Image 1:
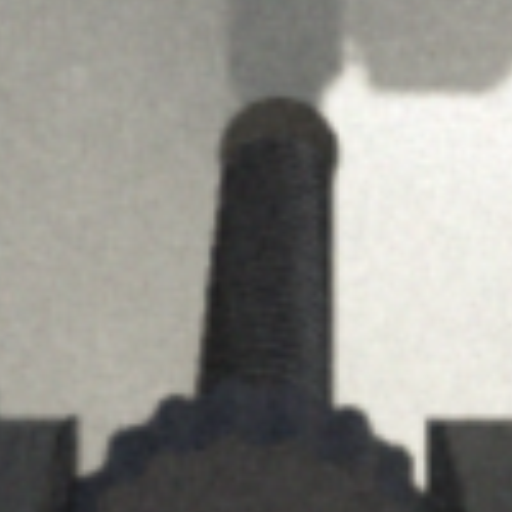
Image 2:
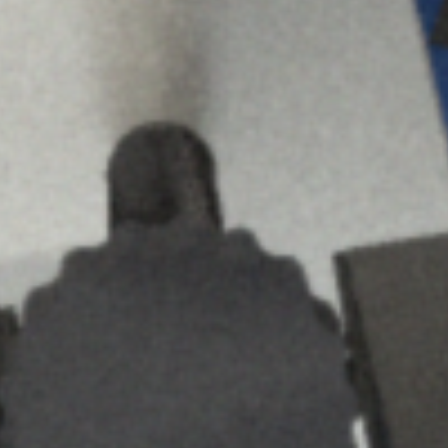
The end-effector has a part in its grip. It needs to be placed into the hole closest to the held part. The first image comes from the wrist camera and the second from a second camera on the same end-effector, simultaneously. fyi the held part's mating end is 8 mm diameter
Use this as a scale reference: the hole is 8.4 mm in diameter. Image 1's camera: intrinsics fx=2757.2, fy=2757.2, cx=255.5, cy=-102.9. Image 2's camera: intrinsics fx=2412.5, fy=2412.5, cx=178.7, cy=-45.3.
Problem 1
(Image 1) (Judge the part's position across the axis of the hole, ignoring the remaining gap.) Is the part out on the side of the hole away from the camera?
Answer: Yes
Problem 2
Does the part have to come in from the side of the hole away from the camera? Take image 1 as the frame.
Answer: Yes
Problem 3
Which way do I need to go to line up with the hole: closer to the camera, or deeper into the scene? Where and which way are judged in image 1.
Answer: Closer to the camera.
